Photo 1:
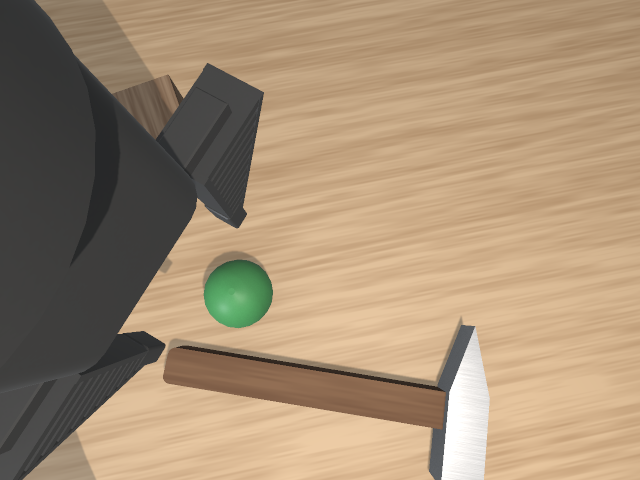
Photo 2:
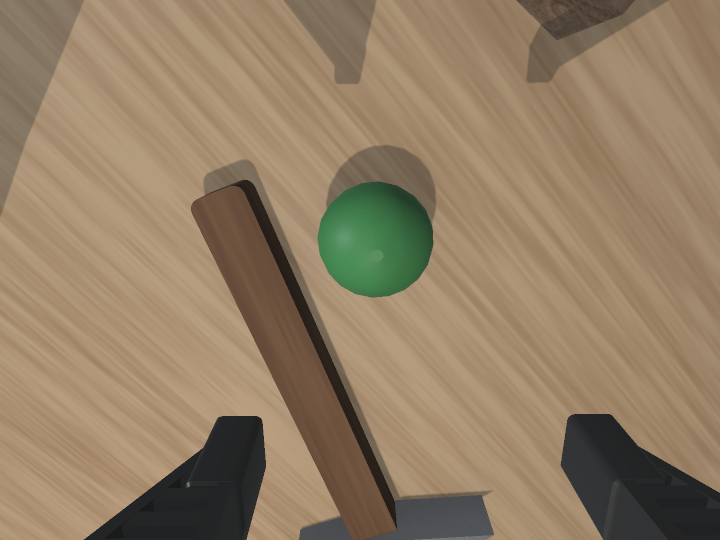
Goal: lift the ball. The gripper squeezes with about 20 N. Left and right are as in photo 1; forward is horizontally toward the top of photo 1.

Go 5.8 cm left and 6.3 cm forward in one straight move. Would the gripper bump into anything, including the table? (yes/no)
no
